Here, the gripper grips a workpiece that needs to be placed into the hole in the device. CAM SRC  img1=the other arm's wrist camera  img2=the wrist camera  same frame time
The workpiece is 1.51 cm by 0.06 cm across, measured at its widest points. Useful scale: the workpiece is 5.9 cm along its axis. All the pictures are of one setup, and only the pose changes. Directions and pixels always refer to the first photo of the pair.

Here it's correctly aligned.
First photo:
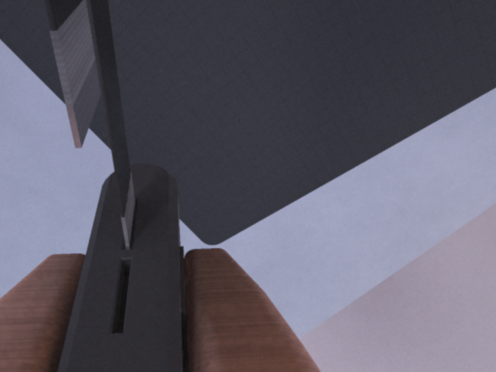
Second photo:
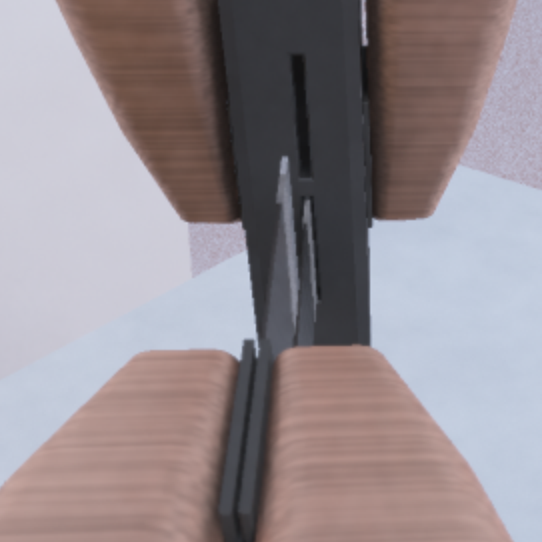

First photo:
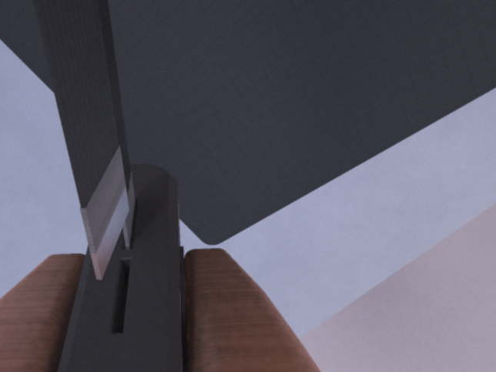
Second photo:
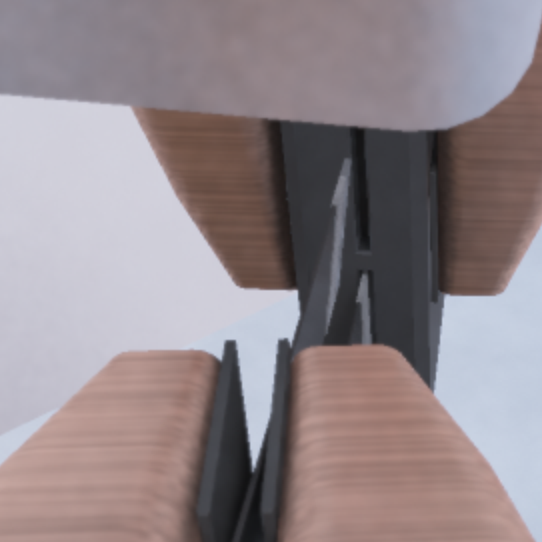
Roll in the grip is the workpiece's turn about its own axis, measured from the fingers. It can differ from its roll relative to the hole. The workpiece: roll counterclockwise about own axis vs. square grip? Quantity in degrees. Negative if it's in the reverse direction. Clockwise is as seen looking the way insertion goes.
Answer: -8
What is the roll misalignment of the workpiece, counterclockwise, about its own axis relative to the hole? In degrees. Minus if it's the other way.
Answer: -8
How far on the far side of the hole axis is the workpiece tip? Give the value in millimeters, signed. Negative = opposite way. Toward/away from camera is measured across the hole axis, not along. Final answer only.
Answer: -1.6
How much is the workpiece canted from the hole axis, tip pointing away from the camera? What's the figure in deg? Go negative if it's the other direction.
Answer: 0
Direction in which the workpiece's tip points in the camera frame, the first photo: [-0.01, 0.74, 0.67]

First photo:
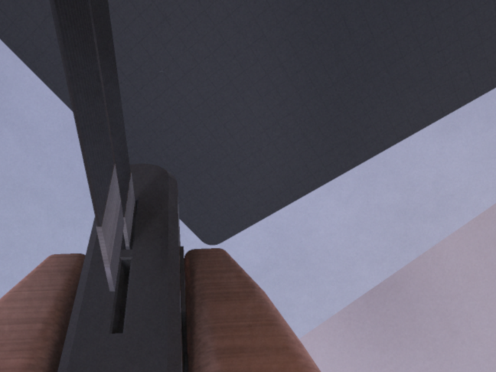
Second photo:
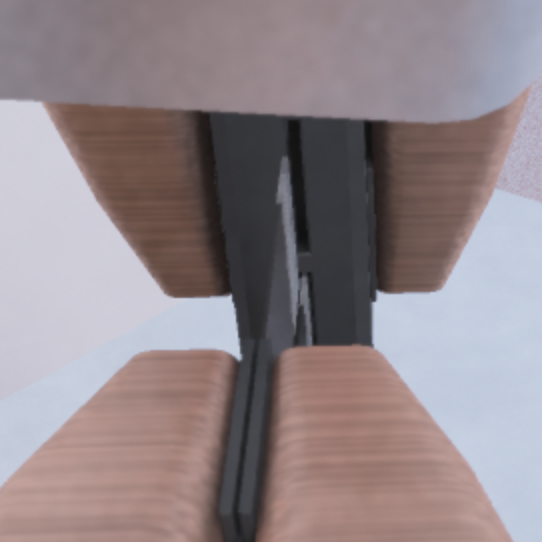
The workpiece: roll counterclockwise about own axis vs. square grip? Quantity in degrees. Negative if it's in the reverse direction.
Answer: 0
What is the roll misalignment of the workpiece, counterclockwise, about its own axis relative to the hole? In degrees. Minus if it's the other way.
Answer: 0
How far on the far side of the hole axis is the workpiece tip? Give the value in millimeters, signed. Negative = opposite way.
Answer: 0.0
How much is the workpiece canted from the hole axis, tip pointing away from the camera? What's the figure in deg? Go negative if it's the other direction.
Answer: 0
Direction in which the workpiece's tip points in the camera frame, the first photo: [-0.01, 0.74, 0.67]

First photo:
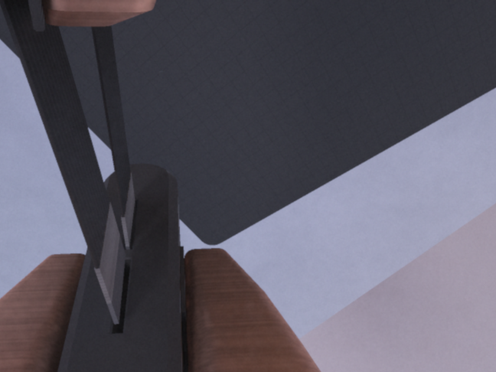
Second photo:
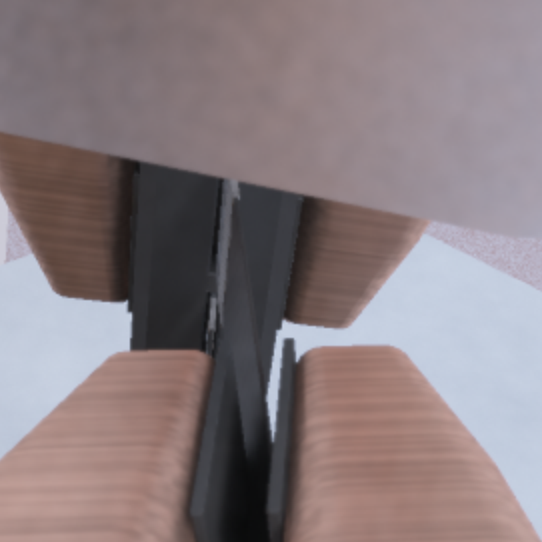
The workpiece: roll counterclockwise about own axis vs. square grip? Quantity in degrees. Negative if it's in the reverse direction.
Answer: -11
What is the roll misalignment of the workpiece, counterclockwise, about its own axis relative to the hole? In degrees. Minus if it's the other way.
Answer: +1
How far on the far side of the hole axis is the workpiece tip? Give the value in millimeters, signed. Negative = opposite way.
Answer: -0.3
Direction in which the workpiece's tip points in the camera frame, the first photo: [0.09, 0.74, 0.67]

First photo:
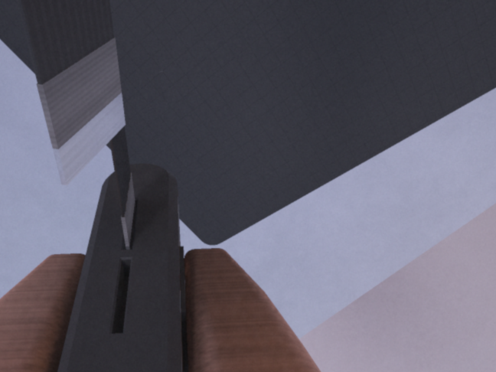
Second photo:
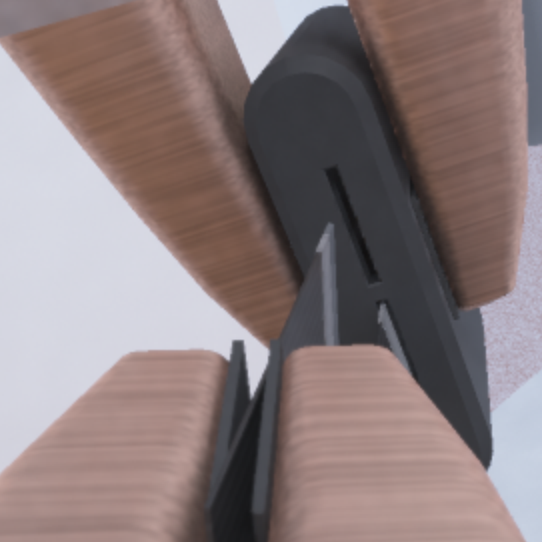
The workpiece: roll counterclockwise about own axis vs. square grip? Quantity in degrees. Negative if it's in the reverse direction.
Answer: 0
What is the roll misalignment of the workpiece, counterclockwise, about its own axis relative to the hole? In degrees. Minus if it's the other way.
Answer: -19
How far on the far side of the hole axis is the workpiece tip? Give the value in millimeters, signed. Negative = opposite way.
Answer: -0.4
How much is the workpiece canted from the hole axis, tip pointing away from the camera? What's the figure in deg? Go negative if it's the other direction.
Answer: +2
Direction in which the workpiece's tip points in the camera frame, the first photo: [-0.03, 0.72, 0.69]
